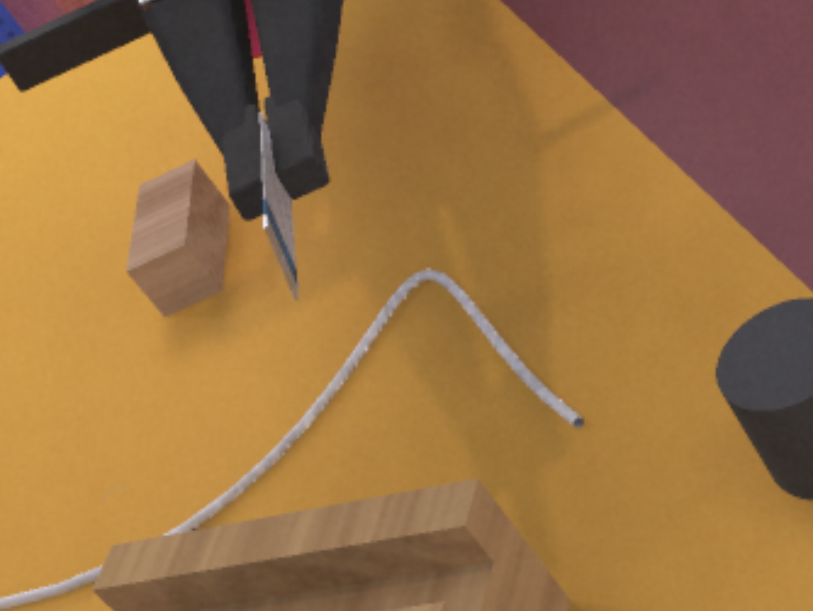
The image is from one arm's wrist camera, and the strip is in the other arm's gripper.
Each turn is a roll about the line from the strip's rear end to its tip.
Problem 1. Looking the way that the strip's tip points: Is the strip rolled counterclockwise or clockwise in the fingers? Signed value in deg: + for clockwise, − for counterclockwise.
-8
